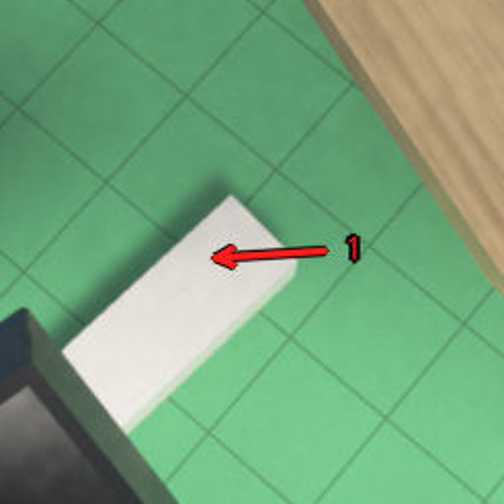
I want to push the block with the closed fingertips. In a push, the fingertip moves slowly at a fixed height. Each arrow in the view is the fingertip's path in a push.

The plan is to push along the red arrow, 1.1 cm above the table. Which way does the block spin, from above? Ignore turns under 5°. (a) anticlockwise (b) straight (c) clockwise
a
